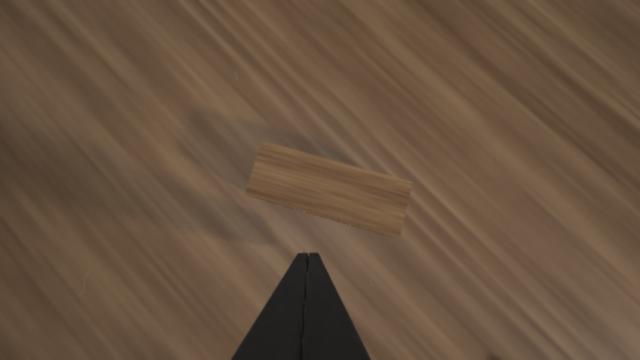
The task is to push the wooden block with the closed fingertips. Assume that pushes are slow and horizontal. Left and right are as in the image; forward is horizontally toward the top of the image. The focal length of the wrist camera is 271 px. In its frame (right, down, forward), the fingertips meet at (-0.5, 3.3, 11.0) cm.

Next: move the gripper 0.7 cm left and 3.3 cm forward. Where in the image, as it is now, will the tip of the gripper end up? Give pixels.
(292, 181)

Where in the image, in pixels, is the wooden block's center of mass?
(328, 191)

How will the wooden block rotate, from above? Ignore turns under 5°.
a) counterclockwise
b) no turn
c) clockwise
c
